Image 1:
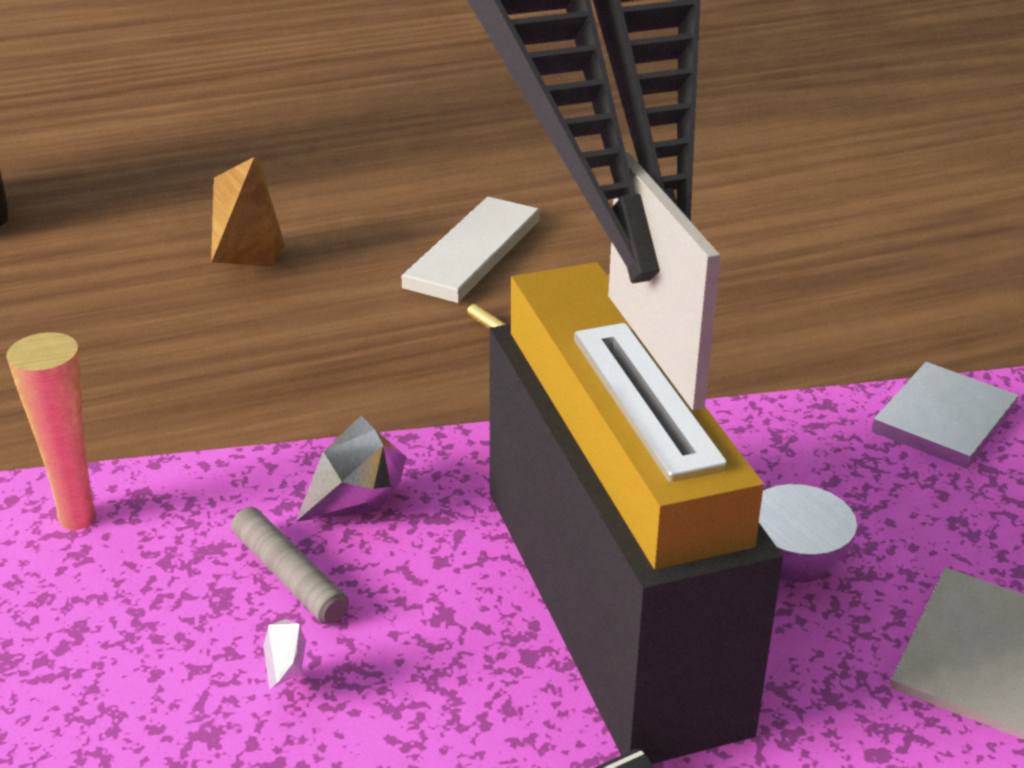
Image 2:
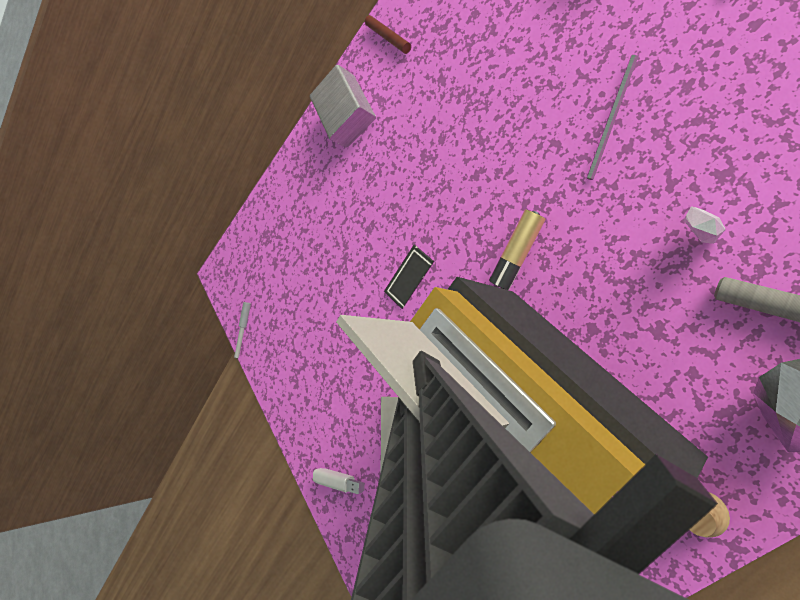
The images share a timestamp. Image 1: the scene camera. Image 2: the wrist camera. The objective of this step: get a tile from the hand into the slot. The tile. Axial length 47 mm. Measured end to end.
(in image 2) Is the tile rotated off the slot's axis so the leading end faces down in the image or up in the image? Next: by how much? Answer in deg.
0 degrees

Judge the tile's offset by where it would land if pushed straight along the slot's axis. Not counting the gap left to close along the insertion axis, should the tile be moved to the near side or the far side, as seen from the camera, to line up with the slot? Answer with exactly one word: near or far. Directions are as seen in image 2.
near

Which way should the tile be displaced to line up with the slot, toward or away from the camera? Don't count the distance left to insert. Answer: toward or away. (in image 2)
toward

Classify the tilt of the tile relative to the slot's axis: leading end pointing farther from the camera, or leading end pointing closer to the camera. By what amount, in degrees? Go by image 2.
0 degrees
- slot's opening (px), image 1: (646, 392)
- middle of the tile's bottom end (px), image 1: (653, 349)
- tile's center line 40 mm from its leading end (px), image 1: (663, 224)
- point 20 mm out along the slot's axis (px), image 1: (650, 335)
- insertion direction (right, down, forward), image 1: [-0.01, 0.82, 0.57]
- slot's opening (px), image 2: (478, 375)
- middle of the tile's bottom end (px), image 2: (454, 372)
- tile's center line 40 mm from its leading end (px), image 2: (398, 374)
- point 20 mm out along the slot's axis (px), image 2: (455, 376)
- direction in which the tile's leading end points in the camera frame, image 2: [0.59, 0.09, 0.81]
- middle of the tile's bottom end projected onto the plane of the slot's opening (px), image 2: (473, 371)
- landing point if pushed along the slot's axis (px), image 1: (650, 397)
